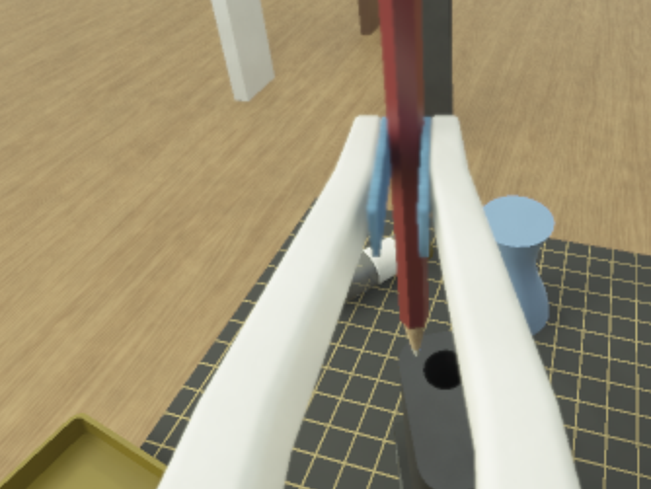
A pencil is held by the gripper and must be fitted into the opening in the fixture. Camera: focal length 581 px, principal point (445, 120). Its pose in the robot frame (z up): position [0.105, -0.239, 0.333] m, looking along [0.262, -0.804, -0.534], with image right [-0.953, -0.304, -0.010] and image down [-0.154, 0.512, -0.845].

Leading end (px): (416, 355)
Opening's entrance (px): (445, 369)
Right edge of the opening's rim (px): (467, 368)
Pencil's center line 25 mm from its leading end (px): (414, 309)
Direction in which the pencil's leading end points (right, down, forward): [0.00, 0.83, 0.56]
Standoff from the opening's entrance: 14 mm
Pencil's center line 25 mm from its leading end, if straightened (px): (413, 307)
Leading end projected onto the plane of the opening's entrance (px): (417, 379)

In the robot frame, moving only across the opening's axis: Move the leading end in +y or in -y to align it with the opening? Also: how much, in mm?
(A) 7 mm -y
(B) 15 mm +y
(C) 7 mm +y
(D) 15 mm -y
A

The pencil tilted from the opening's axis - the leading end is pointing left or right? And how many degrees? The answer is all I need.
Left, 1°

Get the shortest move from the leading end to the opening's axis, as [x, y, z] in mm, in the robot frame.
[-8.3, -7.1, 0.0]

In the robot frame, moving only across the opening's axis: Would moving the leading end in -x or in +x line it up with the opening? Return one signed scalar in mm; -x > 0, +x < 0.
8

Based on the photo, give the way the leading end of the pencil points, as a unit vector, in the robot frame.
[0.02, -0.02, -1.00]

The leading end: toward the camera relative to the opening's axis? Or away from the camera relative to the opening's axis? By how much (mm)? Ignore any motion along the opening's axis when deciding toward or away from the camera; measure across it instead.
Toward, 4 mm

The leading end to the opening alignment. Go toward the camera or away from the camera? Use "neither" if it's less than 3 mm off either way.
Away

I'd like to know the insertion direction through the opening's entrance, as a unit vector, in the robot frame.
[0.00, 0.00, -1.00]

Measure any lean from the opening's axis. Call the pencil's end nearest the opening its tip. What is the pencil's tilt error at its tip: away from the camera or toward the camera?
The tip is off by 2° away from the camera.

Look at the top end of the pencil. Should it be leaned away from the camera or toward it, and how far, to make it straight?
Away from the camera, 2 degrees
